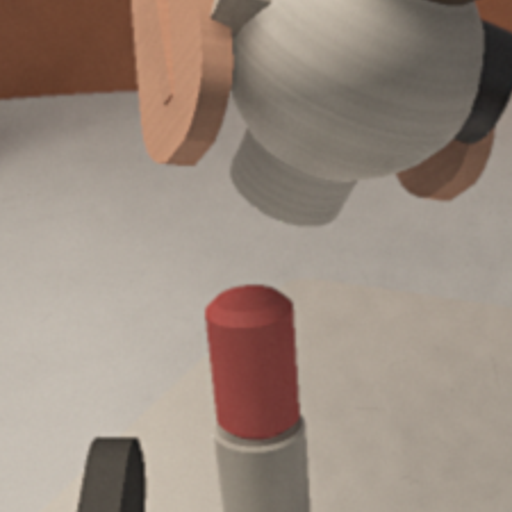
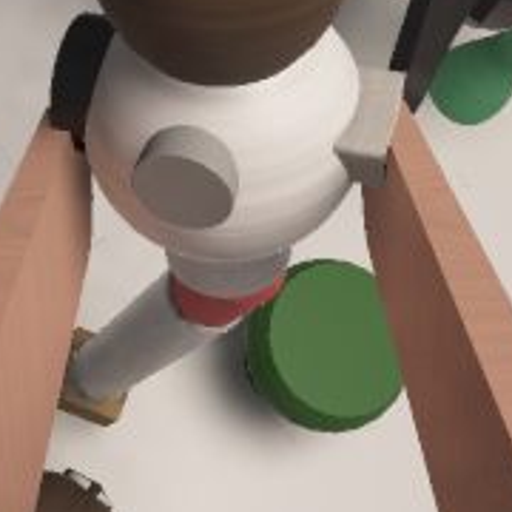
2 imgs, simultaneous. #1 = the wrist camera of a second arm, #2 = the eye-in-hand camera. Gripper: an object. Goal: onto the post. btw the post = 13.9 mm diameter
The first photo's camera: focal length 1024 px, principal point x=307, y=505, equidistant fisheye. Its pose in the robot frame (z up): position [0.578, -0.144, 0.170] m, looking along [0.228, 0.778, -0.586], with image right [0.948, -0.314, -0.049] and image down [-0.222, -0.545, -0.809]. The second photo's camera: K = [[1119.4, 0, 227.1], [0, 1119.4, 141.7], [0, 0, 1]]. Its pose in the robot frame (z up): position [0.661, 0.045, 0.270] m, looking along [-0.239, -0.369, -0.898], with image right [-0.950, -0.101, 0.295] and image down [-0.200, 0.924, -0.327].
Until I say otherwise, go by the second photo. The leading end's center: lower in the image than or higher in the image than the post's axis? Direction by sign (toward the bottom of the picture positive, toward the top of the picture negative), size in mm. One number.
2.5
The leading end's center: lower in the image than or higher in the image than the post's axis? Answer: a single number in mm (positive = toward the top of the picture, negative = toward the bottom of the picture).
-2.5
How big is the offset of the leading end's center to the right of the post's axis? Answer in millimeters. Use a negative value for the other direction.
-8.2
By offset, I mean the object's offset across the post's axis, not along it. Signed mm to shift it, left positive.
-8.2 mm
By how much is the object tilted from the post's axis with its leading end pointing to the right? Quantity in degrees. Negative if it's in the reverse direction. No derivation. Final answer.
16
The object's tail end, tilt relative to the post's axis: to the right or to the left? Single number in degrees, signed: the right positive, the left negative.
-16
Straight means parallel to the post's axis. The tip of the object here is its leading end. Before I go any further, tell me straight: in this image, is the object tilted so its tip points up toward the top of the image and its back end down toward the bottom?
No
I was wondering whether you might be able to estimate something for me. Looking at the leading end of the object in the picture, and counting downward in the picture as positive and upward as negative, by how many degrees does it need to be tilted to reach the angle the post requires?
-25°
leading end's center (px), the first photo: x=285, y=188
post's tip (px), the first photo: x=248, y=297
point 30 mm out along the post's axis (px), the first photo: x=232, y=108
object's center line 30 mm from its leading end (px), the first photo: x=368, y=26
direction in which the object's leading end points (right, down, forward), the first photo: [-0.39, 0.56, 0.73]
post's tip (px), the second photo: x=249, y=260
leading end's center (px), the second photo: x=228, y=248
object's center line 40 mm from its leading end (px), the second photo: x=223, y=32
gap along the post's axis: 15.5 mm
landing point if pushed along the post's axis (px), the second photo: x=198, y=272
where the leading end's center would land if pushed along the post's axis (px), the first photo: x=290, y=281
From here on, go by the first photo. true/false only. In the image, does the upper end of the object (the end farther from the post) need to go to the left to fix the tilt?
true
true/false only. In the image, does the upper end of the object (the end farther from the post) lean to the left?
false
